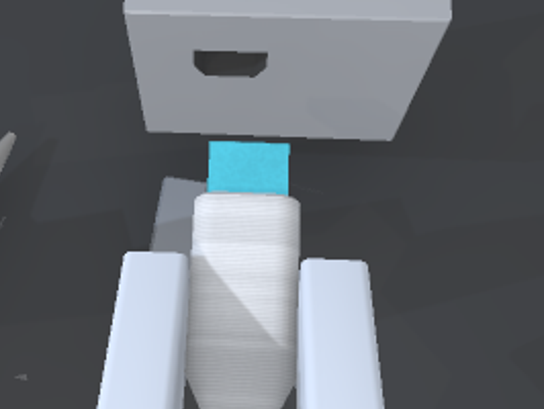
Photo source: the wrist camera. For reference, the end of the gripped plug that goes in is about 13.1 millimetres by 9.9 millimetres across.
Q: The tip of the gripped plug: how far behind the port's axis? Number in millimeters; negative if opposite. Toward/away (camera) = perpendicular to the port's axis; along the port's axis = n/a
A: -4.0
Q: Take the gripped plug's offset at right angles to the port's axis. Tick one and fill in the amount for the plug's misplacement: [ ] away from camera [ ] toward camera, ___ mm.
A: Toward camera, 4.0 mm
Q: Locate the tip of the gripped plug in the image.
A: (249, 152)
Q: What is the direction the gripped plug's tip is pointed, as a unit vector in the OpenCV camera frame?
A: [0.08, -0.94, 0.33]
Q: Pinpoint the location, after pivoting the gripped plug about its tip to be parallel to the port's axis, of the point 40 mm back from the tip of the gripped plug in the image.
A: (240, 389)
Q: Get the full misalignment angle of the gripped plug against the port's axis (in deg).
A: 0.2°
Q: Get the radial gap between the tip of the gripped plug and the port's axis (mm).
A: 5.7 mm
